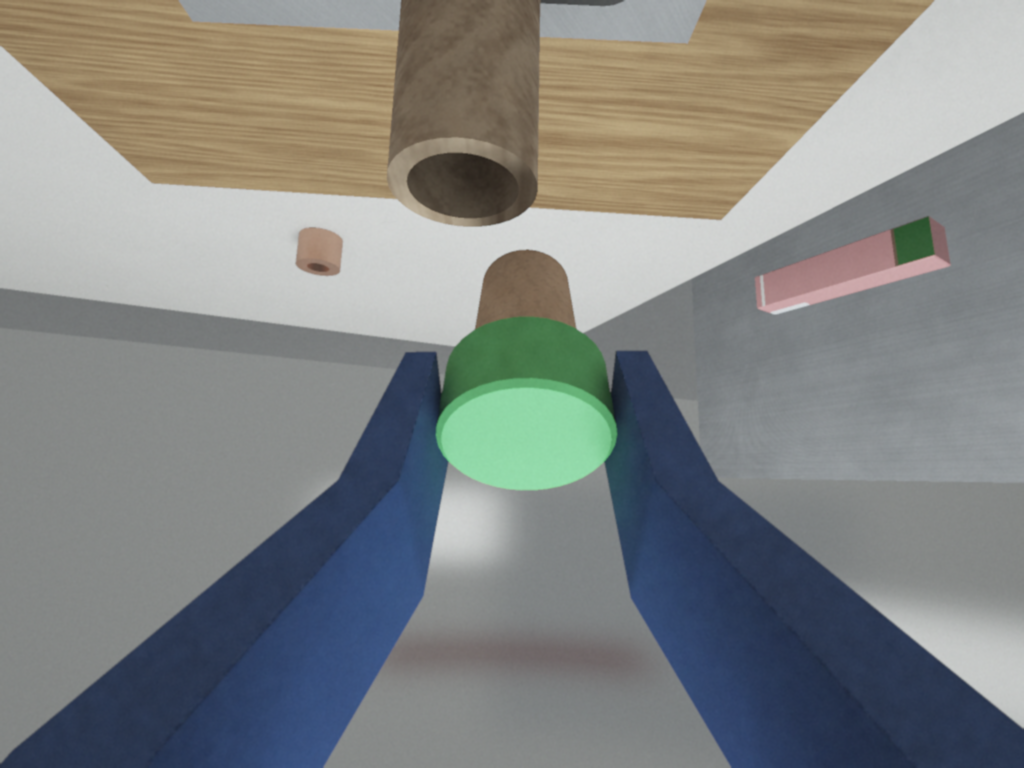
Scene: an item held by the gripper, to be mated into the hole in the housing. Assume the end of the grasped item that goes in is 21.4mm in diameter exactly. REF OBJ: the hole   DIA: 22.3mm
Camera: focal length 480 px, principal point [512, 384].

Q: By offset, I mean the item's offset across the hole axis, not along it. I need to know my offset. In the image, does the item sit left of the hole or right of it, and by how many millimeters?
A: Right of it, 13.9 mm

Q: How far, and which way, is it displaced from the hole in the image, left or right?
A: 13.9 mm right

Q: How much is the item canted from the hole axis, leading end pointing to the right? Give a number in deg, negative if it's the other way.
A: 1

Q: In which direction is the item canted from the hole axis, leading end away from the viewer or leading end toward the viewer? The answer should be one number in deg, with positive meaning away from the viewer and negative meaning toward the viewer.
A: 32

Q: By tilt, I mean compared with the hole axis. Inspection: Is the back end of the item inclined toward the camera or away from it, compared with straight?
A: The back end is inclined 32° toward the camera.

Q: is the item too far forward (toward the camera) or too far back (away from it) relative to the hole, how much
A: too far back, 15.8 mm

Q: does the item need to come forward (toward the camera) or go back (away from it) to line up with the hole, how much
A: forward, 15.8 mm

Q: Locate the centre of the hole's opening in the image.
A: [463, 189]

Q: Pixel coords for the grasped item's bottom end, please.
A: [525, 287]

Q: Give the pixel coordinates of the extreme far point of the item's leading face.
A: [521, 321]

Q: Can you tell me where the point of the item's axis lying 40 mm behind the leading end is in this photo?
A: [525, 424]

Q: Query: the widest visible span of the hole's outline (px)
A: 112 px

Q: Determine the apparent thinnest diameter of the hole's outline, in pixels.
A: 65 px

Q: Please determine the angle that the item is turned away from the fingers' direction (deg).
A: 12°

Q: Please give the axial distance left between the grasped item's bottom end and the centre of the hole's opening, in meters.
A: 0.0139 m

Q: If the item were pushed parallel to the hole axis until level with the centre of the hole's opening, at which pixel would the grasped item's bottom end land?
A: [526, 231]

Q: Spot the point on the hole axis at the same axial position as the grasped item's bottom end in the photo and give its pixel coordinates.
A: [460, 253]

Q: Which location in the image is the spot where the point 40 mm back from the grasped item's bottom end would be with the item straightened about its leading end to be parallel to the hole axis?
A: [522, 464]

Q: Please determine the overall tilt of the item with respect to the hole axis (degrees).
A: 33°
